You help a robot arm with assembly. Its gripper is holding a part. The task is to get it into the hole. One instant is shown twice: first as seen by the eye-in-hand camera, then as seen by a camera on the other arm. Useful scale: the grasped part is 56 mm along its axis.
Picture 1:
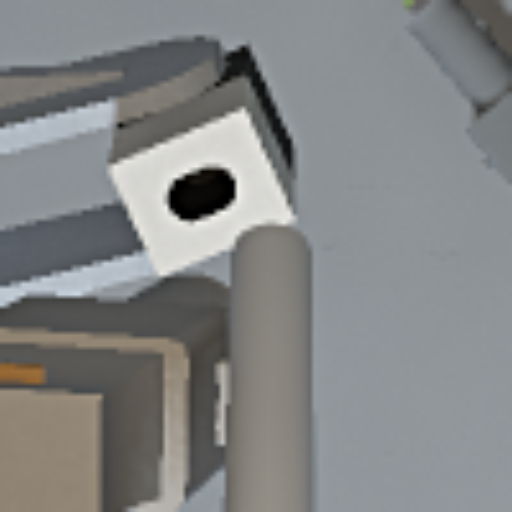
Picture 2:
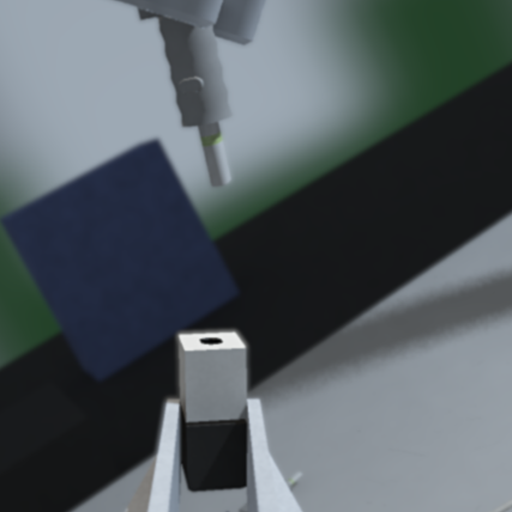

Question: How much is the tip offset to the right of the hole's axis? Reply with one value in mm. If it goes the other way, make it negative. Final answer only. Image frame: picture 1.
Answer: 2
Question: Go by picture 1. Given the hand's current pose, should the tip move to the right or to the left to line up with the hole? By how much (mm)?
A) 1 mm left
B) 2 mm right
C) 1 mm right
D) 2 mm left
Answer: D
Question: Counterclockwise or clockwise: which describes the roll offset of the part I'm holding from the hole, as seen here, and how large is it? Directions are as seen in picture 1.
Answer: Clockwise, 24°.
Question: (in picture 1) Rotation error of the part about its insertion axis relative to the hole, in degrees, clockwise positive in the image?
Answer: +24
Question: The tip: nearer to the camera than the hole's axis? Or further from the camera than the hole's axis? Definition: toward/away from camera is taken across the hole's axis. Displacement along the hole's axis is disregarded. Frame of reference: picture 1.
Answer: further
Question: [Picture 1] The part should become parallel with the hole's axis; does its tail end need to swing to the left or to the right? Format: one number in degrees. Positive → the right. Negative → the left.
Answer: 12
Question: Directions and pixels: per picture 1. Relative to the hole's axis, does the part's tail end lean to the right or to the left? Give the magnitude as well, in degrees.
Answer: left, 12°
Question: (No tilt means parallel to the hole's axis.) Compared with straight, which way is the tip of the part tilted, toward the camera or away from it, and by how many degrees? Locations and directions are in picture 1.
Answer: Away from the camera, 8°
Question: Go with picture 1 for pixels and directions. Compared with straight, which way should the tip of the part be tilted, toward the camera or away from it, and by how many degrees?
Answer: Toward the camera, 8°
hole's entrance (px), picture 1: (201, 193)
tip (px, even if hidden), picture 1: (225, 313)
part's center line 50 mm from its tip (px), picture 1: (28, 444)
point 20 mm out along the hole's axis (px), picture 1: (194, 265)
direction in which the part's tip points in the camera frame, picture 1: [0.23, -0.15, 0.96]
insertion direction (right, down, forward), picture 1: [0.02, -0.31, 0.95]
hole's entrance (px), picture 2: (211, 340)
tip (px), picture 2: (221, 183)
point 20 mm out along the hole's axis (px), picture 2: (209, 223)
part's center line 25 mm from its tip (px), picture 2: (188, 35)
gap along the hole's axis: 26 mm
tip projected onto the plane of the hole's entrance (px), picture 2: (224, 338)
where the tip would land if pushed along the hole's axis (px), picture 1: (231, 213)
